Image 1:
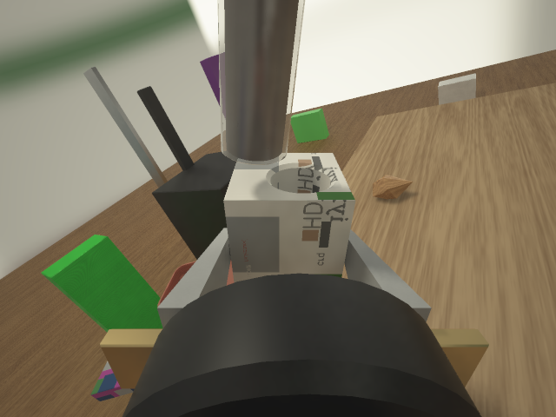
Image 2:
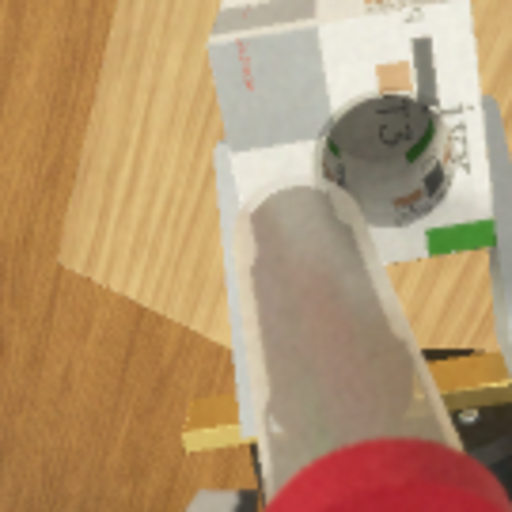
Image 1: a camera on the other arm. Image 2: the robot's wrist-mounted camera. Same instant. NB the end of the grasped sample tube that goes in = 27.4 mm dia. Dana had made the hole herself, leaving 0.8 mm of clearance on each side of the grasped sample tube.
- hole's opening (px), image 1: (300, 176)
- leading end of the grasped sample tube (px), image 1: (254, 152)
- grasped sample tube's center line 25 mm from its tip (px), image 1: (257, 88)
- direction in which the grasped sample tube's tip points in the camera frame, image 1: [-0.10, 0.83, 0.56]
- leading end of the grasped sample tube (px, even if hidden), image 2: (299, 238)
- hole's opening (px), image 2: (389, 166)
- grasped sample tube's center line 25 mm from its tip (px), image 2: (312, 285)
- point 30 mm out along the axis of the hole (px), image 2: (400, 211)
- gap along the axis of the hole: 14.7 mm
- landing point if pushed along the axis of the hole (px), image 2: (299, 214)
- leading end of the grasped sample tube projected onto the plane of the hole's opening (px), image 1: (255, 183)

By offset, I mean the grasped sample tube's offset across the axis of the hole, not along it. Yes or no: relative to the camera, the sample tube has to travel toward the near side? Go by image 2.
Yes

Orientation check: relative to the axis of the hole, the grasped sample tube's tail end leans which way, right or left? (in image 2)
right

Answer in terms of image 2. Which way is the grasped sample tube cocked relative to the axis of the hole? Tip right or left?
left

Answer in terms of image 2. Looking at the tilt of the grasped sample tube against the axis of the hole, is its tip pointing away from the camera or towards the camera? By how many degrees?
1° towards
